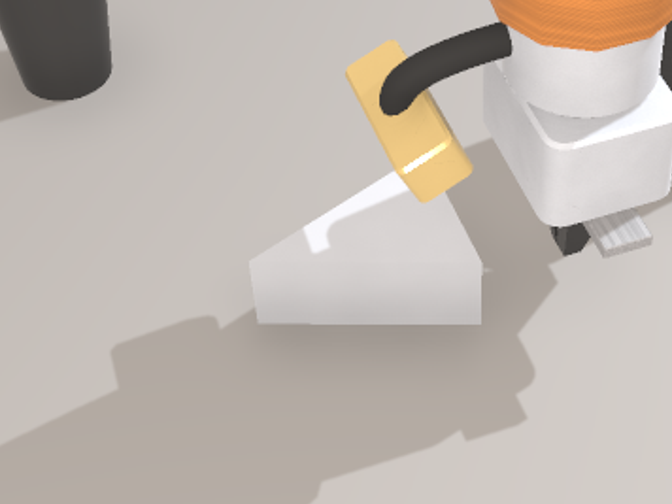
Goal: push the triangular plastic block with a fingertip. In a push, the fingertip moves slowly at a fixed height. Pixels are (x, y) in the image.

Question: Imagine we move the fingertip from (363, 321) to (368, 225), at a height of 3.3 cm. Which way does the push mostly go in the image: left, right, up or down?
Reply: up

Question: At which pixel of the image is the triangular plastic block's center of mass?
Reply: (387, 255)

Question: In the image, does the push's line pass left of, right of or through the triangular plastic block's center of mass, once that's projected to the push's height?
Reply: Left of it

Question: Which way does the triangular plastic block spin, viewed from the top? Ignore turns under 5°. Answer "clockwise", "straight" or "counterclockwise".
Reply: clockwise
